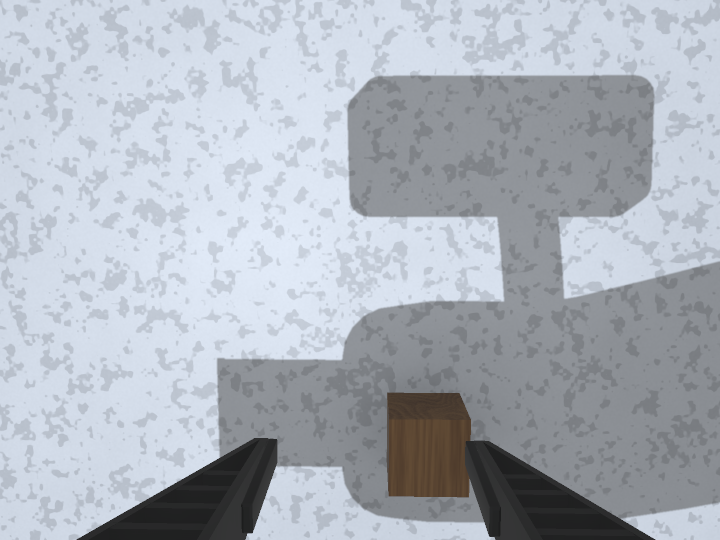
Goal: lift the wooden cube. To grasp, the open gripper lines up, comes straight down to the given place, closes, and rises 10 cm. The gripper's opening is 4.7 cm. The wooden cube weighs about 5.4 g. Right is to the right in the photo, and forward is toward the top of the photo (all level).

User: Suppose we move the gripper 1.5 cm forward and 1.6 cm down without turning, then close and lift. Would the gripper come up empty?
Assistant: Yes

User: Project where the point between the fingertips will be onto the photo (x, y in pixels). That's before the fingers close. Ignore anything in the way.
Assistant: (370, 375)

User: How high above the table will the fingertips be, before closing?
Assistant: 0.9 cm

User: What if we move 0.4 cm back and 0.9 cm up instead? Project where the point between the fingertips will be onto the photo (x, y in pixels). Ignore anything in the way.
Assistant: (370, 484)

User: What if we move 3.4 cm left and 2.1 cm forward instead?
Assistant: (235, 370)

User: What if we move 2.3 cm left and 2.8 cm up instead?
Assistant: (258, 508)
